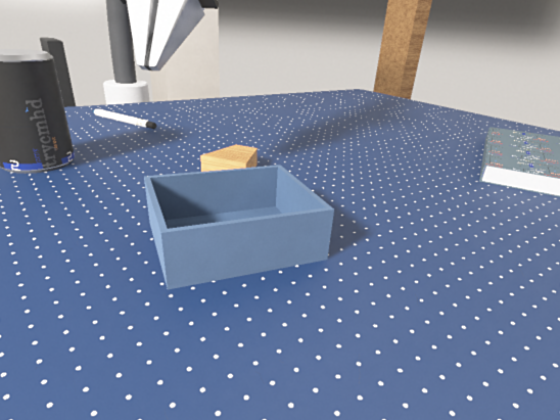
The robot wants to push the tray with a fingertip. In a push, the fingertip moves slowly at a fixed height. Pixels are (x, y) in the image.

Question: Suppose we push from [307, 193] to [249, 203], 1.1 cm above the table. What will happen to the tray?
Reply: It slides, and turns counterclockwise by about 15° (seen from above).
